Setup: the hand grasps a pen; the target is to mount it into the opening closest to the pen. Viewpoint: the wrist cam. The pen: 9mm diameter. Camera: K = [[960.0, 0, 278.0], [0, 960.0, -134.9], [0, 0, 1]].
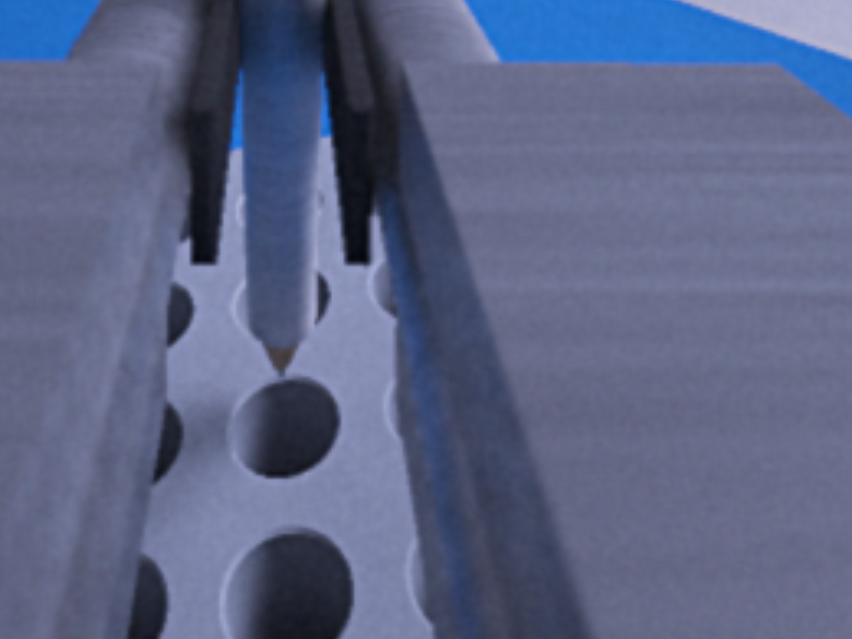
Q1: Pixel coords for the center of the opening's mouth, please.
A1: x=283, y=424
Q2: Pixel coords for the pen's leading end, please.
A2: x=280, y=374
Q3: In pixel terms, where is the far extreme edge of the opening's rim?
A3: x=273, y=380
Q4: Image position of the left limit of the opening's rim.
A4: x=230, y=439
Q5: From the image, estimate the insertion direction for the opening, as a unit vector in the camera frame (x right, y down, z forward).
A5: [0.16, 0.92, 0.36]
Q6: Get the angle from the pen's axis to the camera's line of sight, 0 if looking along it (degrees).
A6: 31.7
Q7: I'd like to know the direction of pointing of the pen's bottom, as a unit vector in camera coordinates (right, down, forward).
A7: [0.00, 0.86, 0.51]
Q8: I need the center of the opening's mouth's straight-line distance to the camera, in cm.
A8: 15.0 cm
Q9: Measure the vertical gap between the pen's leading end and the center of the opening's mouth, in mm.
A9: 4
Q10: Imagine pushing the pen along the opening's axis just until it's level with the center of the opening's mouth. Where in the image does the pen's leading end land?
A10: x=285, y=396
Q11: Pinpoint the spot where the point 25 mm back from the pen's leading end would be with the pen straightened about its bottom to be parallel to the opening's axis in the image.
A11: x=250, y=232
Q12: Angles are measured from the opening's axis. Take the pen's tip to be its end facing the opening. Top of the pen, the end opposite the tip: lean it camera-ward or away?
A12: Away
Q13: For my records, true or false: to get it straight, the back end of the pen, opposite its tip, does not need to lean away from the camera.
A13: False
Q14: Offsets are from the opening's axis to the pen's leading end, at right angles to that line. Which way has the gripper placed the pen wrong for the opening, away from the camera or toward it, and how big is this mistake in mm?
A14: Away from the camera, 4 mm.
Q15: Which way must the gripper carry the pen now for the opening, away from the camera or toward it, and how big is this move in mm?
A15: Toward the camera, 4 mm.
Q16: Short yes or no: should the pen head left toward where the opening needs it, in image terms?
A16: Yes
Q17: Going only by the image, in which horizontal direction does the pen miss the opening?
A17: Rightward
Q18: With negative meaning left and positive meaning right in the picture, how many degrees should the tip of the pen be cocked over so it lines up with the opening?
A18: 7.2°
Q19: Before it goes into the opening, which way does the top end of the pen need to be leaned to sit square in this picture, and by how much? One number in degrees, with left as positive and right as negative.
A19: 7.2°
